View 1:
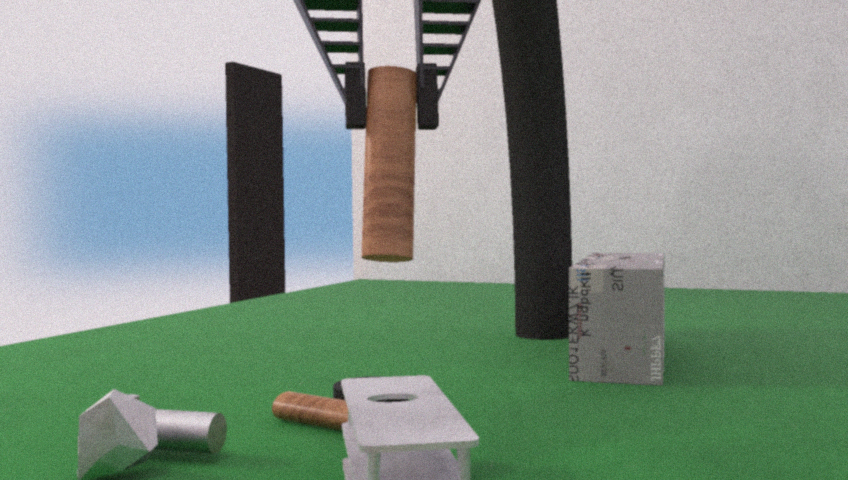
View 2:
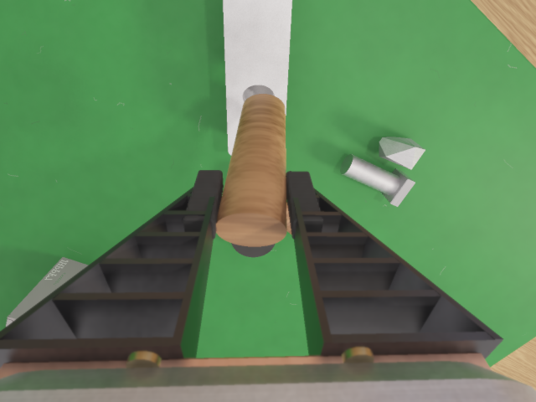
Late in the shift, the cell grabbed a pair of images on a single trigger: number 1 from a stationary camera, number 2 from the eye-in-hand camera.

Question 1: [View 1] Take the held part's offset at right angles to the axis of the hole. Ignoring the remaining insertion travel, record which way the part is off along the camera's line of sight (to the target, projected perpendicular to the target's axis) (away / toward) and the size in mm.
Toward, 3.3 mm
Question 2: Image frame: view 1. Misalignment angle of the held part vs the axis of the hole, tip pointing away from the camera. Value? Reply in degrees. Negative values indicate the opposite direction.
-16
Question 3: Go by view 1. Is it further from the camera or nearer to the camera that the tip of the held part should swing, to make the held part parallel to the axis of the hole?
further
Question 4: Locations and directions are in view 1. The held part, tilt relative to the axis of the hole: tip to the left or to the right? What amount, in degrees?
left, 2°
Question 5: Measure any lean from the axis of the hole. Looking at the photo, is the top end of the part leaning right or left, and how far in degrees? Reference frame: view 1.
Right, 2°
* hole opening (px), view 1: [393, 397]
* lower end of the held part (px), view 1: [387, 258]
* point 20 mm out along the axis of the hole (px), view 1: [392, 354]
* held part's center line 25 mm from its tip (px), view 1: [388, 204]
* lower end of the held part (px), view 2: [263, 108]
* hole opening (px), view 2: [258, 97]
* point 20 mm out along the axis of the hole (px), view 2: [258, 101]
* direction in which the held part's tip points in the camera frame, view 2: [0.03, -0.68, 0.74]
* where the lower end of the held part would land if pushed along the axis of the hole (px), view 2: [261, 92]
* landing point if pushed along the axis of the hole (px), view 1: [388, 399]
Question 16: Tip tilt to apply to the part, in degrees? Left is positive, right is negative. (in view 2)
+4°
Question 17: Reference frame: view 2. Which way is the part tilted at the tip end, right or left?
Right
